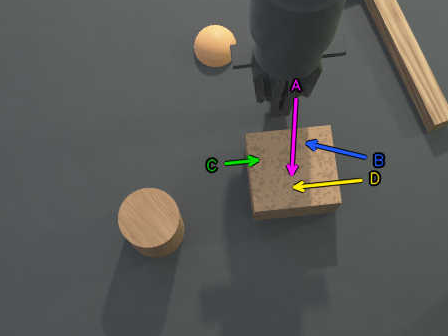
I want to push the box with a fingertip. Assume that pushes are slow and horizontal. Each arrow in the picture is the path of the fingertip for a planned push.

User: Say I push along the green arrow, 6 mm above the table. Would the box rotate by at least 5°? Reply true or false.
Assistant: true
